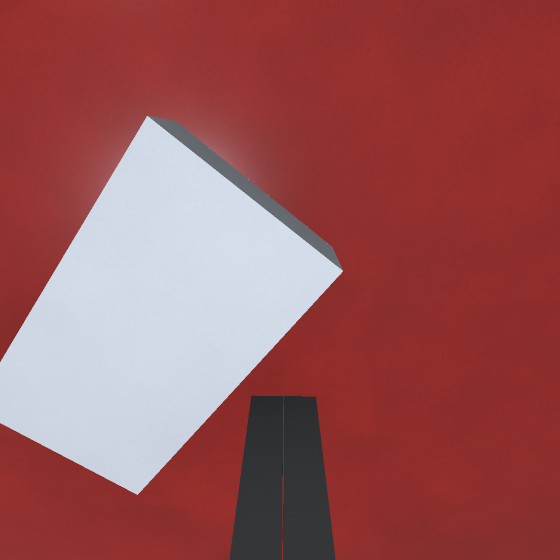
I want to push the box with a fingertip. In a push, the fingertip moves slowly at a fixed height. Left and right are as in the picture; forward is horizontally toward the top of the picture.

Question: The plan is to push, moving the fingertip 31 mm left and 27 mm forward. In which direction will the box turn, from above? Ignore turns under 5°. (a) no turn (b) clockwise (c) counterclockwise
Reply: a
